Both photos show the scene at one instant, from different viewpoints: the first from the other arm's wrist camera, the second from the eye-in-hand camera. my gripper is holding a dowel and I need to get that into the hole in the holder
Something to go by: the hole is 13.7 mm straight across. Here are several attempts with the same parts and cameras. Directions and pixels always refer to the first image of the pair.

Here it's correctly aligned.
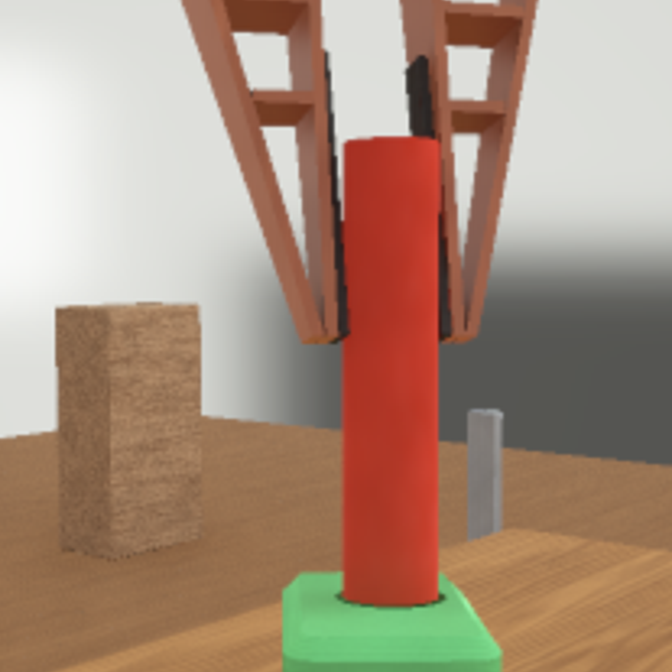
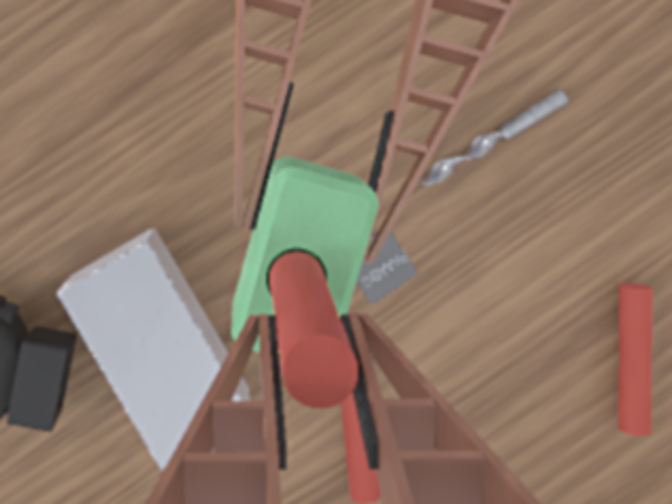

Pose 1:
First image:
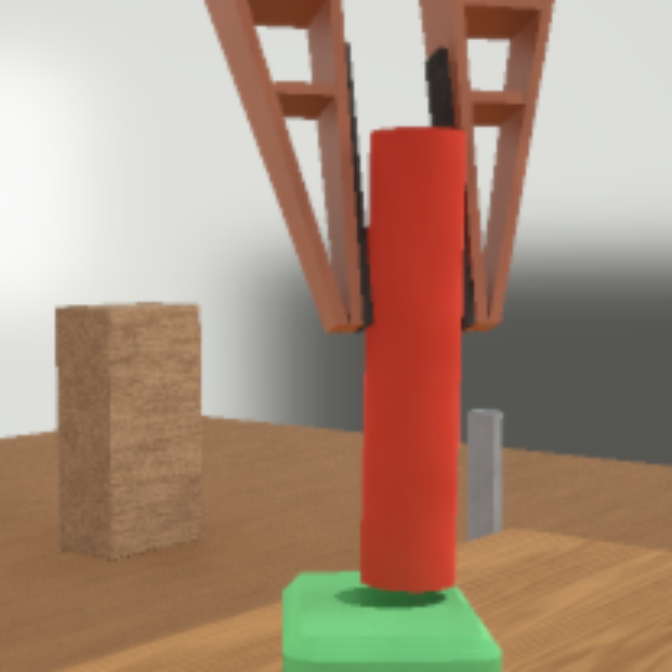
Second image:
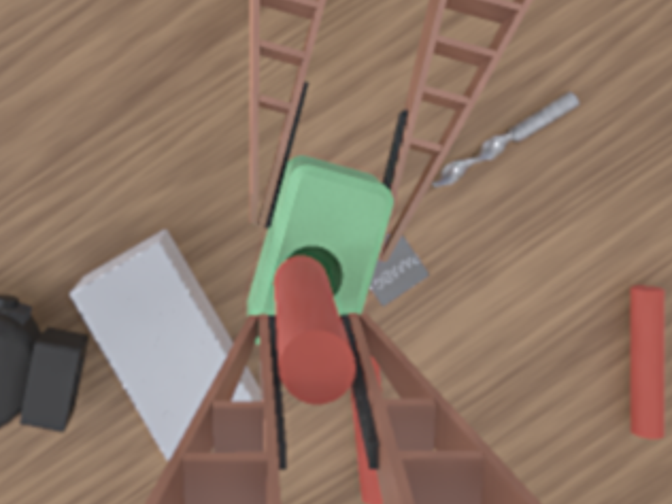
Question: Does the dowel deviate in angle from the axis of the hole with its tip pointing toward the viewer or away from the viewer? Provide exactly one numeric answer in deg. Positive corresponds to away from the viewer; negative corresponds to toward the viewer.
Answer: 1
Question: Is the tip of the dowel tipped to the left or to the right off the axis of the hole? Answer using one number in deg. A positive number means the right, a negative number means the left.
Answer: -1
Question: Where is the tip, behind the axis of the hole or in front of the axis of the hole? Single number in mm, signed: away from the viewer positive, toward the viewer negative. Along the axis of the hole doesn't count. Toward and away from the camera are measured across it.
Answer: 2
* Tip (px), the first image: [407, 581]
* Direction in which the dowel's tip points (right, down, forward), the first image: [-0.02, 1.00, 0.04]
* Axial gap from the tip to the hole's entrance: 2 mm

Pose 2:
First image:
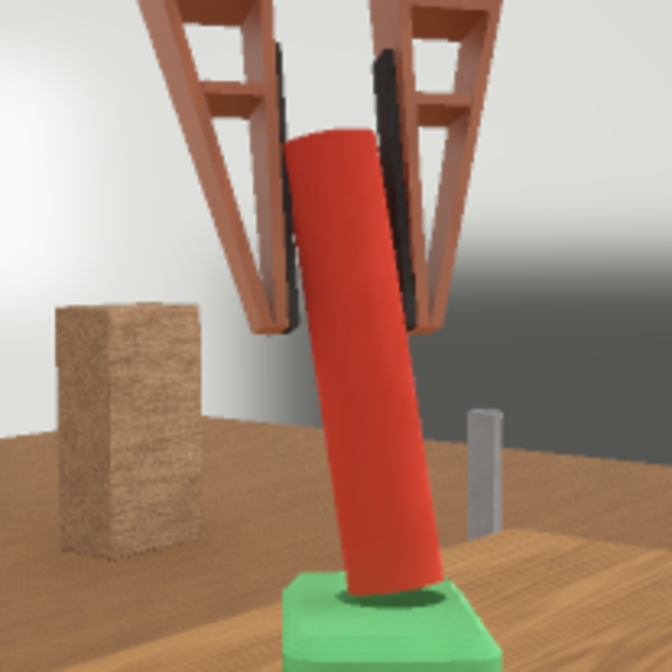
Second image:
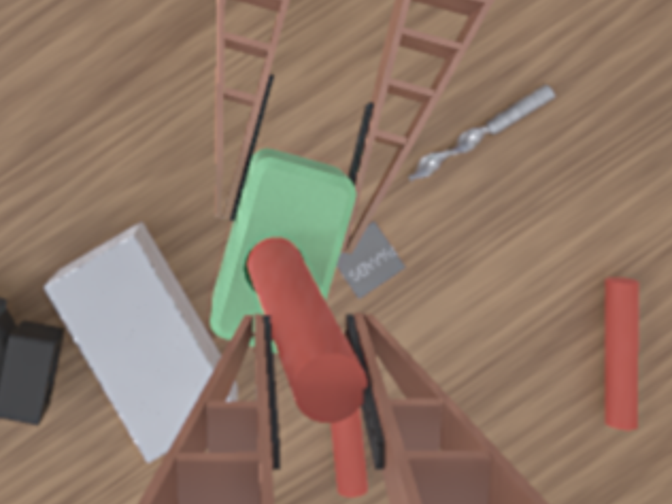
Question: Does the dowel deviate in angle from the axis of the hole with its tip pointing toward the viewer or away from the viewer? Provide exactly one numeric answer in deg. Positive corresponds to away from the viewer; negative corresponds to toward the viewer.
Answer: -4
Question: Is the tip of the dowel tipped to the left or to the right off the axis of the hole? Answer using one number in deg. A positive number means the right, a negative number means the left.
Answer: 9
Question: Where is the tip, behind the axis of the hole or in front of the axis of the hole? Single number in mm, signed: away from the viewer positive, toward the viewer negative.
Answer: -2
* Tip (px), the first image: [396, 585]
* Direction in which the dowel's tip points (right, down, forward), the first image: [0.15, 0.99, -0.06]
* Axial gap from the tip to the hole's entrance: 2 mm

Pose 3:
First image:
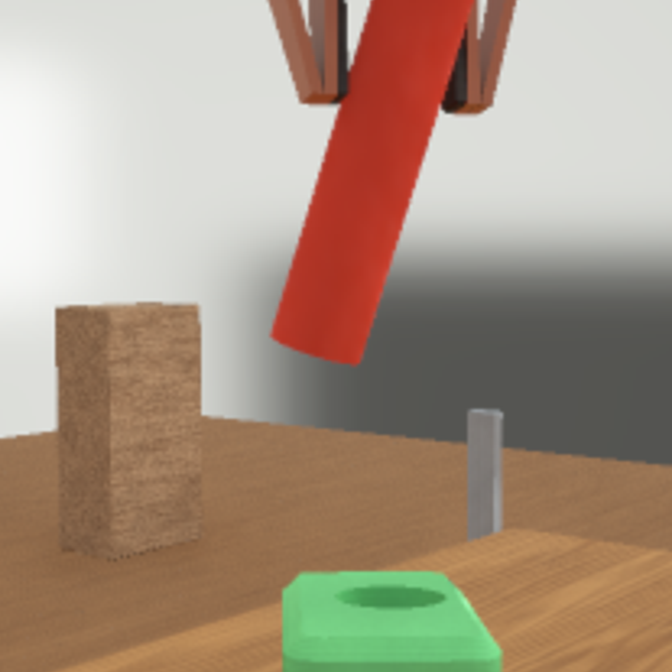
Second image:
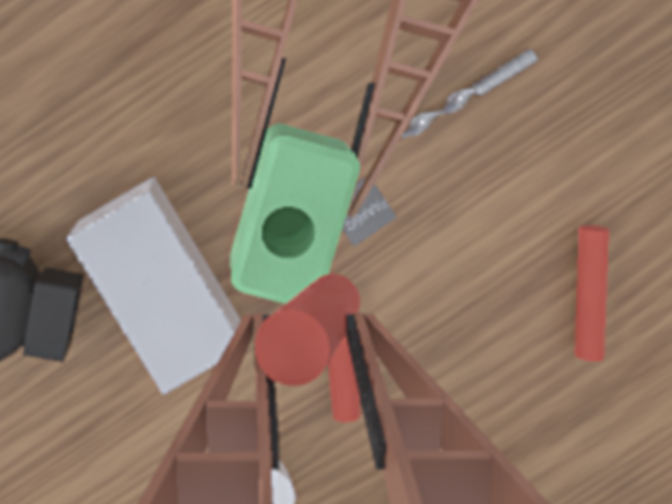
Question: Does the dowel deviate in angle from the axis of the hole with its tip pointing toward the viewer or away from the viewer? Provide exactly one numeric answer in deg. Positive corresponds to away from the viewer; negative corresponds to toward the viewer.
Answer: 8
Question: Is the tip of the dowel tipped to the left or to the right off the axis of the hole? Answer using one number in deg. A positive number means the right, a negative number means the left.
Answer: -17
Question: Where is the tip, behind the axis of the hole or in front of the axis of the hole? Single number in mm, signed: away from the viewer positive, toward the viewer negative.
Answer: 4
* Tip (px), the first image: [315, 348]
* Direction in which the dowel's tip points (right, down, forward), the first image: [-0.29, 0.94, 0.17]
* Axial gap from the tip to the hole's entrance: 30 mm

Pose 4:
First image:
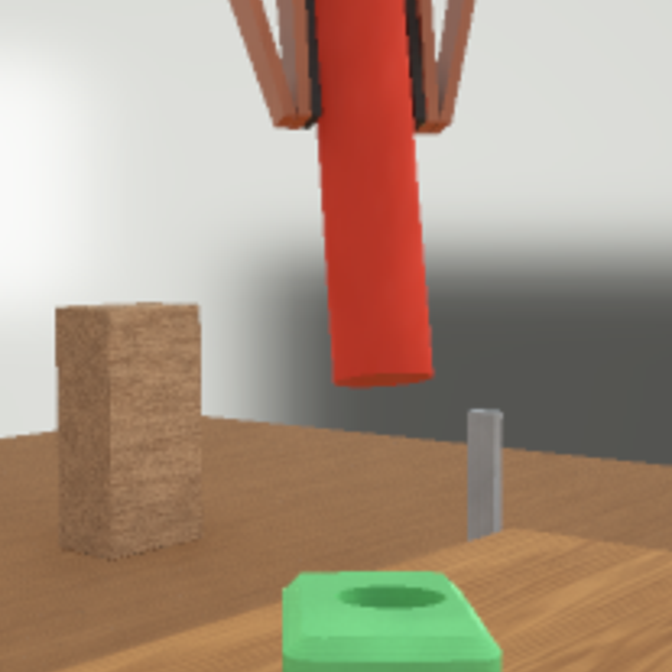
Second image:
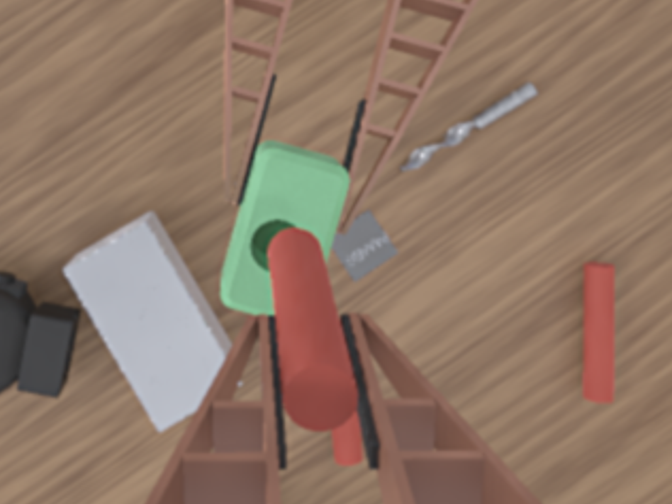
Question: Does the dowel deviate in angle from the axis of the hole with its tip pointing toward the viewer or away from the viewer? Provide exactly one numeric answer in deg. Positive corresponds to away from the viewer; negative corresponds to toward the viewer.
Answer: -10
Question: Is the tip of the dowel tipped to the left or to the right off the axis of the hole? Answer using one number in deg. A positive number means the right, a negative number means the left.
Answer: 4
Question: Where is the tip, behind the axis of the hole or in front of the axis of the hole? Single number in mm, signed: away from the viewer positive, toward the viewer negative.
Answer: -5
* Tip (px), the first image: [383, 380]
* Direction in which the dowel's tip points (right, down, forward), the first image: [0.06, 0.99, -0.15]
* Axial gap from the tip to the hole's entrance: 27 mm

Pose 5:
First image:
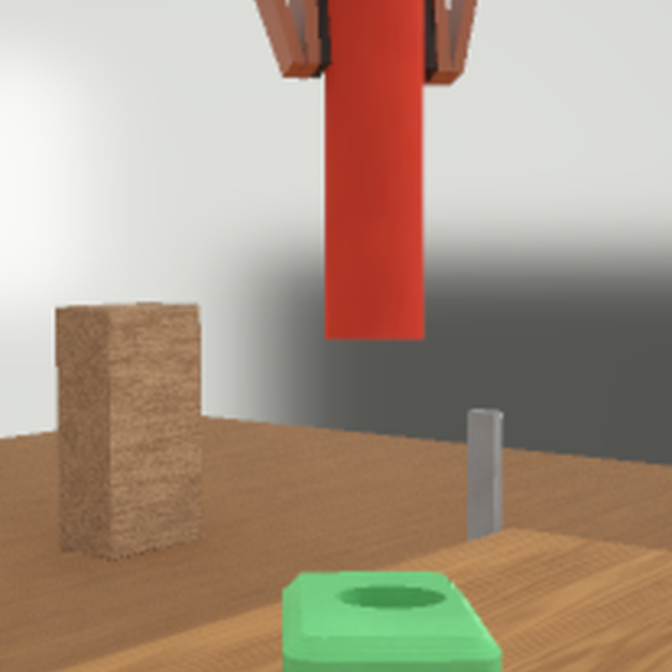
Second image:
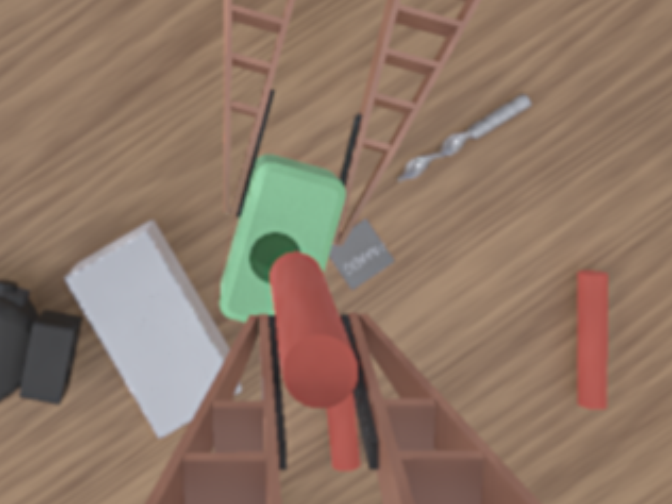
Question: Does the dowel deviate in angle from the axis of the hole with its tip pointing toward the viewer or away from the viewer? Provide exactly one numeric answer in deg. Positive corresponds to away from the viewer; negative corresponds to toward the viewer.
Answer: 0
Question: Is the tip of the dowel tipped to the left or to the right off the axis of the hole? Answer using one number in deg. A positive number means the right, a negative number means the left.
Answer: 0
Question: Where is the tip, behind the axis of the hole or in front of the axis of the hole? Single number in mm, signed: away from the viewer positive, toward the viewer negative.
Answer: -4
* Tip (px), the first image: [373, 339]
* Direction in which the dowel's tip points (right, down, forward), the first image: [0.00, 1.00, 0.02]
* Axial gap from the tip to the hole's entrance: 32 mm
